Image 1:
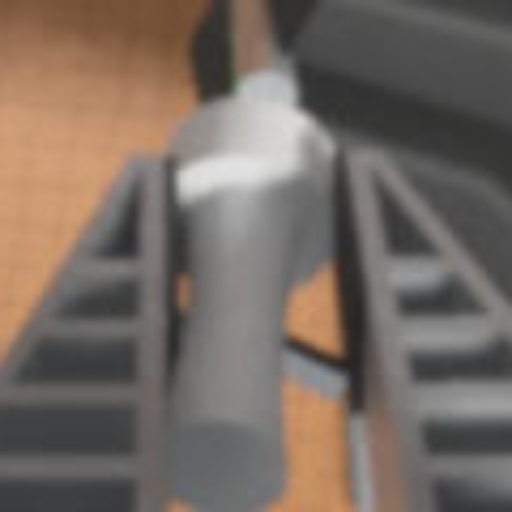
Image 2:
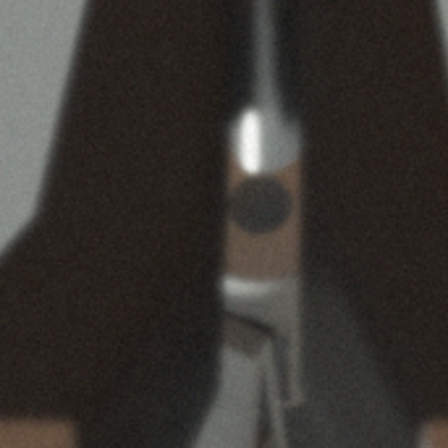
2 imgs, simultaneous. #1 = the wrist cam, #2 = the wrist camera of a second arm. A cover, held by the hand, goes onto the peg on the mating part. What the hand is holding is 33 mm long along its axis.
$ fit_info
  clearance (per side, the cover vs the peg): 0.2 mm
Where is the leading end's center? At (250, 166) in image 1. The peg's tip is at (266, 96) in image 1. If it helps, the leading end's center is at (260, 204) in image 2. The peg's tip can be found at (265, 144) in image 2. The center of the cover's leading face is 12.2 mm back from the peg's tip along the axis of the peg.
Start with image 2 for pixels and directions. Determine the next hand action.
Tilt the cover's tail end 3° to the left and 6° toward the viewer, pivoting on its leading end. Shift the cover 0.5 mm to the right and 2.5 mm toward the viewer. Then push it straight on.
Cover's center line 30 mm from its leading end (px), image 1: (222, 438)
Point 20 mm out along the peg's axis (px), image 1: (279, 243)
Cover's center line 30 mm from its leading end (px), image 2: (279, 351)
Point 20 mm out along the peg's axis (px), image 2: (267, 278)
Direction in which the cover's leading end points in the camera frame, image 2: [-0.05, -0.63, -0.77]
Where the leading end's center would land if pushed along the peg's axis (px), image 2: (258, 119)
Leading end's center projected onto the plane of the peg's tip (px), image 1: (244, 81)
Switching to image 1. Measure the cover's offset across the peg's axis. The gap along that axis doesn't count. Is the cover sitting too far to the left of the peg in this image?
Yes
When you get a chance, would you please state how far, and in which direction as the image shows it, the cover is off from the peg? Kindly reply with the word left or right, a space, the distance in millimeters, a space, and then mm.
left 1.9 mm
